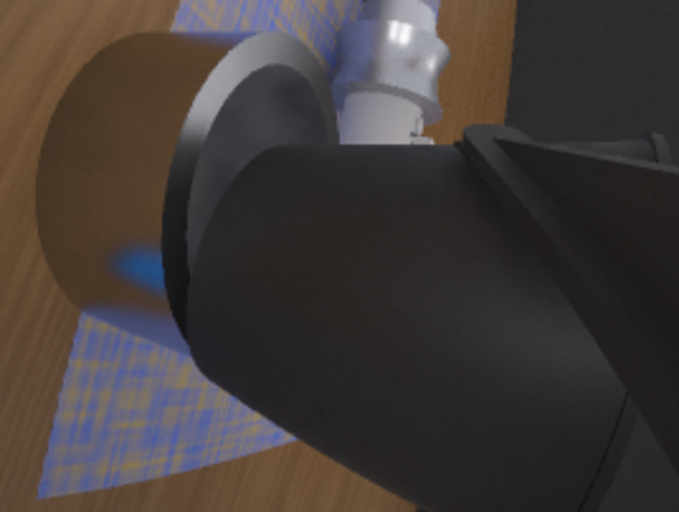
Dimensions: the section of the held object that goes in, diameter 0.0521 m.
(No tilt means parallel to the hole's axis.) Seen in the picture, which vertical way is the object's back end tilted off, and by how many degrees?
Down, 4°
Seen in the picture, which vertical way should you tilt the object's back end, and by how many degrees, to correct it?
Up, 4°
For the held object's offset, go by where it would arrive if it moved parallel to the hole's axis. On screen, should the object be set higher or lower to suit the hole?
higher
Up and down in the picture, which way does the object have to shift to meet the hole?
Up
